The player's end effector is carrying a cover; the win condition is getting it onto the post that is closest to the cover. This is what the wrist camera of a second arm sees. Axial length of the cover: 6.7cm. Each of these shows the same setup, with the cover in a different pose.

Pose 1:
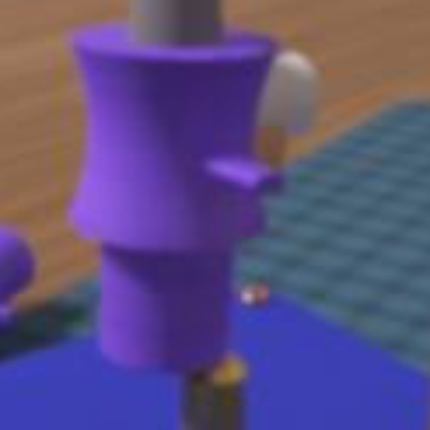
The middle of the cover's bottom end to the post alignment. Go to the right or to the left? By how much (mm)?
right, 6.1 mm
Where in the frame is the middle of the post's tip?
[213, 358]

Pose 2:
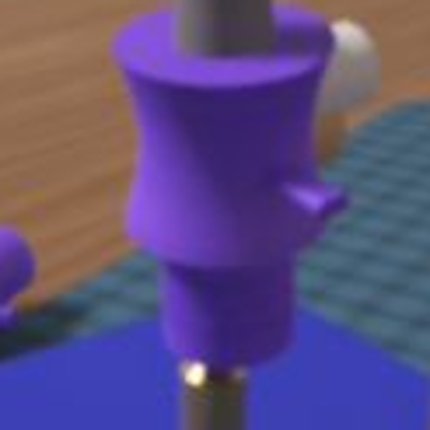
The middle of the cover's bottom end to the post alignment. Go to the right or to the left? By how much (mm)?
left, 1.8 mm
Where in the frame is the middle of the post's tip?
[213, 358]

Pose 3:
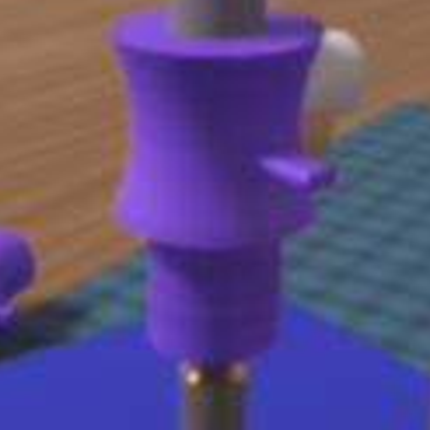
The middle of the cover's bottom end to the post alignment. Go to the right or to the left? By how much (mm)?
0.0 mm
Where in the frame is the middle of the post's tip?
[213, 358]
